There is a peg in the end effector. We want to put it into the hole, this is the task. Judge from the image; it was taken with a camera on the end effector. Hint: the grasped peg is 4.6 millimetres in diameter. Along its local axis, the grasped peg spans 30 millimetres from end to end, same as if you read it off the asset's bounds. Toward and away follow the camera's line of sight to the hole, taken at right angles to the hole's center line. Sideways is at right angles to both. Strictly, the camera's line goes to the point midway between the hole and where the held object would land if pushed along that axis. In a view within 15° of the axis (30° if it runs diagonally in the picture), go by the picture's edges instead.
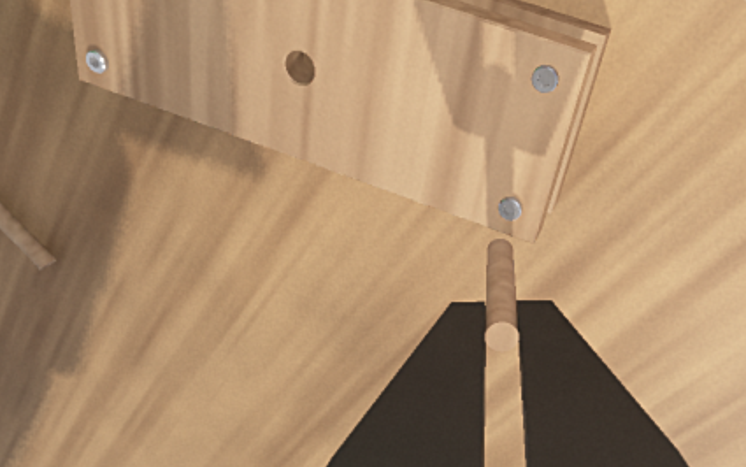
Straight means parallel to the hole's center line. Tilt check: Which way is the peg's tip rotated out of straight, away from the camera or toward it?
The tip is rotated 17° away from the camera.
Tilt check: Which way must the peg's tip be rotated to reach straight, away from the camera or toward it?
The tip must be rotated 17° toward the camera.
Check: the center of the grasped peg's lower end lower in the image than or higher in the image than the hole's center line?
lower
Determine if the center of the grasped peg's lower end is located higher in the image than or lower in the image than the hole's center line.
lower
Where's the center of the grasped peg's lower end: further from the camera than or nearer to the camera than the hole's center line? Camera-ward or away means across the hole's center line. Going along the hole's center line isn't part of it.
nearer
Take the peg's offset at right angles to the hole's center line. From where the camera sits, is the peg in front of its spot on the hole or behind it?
in front
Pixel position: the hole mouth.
(298, 67)
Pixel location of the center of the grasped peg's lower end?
(500, 250)
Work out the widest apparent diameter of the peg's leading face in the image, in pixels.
26
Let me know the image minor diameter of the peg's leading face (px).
24
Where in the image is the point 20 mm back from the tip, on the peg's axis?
(501, 303)
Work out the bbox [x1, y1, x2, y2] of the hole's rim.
[284, 51, 313, 84]
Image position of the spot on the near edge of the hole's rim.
(308, 57)
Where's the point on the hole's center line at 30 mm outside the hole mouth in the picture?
(178, 120)
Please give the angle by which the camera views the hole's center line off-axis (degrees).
35
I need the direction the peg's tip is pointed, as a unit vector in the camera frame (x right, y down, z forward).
[-0.01, -0.42, 0.91]
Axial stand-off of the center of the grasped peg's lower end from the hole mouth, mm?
2.0 mm
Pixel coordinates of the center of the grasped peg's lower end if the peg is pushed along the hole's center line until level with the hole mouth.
(503, 245)
